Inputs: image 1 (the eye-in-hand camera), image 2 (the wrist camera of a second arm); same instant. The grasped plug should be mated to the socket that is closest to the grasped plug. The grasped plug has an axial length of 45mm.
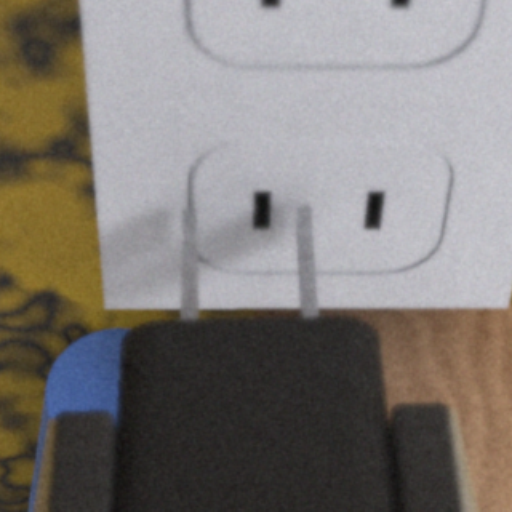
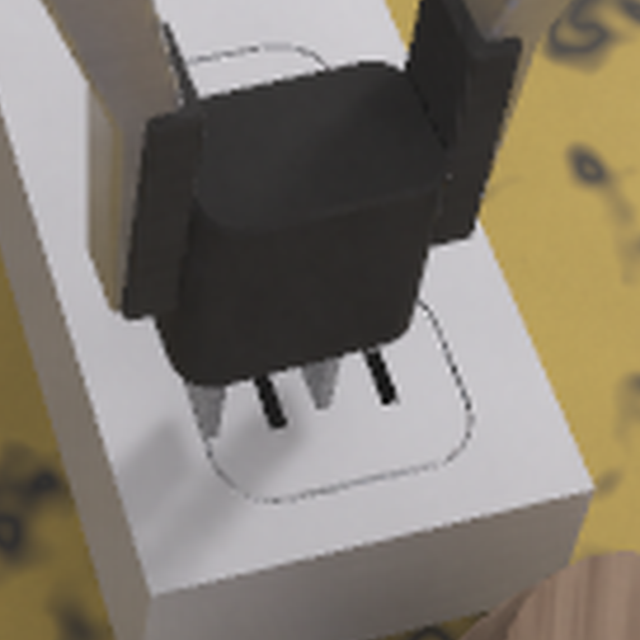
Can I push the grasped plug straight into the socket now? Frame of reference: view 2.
Not yet. Turn the grasped plug 2 deg clockwise, as seen from its tail end. Shift the grasped plug 6.9 mm right and 4.2 mm farther from the camera. Then slide it straight in.
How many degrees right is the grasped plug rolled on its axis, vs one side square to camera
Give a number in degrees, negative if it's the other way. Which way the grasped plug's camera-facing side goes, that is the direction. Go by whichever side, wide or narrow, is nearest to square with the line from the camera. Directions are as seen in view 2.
29
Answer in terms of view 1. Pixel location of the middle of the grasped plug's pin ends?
(247,223)
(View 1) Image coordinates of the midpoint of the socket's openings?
(318,210)
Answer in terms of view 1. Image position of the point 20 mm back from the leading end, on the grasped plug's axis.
(251,375)
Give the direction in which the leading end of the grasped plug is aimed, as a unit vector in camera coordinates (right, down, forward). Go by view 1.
[-0.01, -0.69, 0.72]
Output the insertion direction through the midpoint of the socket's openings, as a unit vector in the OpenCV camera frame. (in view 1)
[-0.01, -0.69, 0.72]
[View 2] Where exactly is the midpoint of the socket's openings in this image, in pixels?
(325,388)
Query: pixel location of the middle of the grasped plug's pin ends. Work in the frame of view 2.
(257,400)
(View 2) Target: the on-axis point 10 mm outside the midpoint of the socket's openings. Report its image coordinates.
(337,336)
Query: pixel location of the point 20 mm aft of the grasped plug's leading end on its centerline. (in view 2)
(278,292)
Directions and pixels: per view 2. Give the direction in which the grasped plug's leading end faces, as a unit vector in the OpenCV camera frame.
[-0.11, 0.73, 0.67]
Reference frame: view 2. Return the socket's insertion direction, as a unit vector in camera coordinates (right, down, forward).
[-0.11, 0.73, 0.67]
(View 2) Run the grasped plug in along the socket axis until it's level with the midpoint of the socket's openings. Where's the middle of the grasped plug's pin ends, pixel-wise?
(255,407)
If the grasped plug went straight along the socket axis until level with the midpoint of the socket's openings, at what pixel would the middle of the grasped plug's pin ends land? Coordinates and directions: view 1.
(246,213)
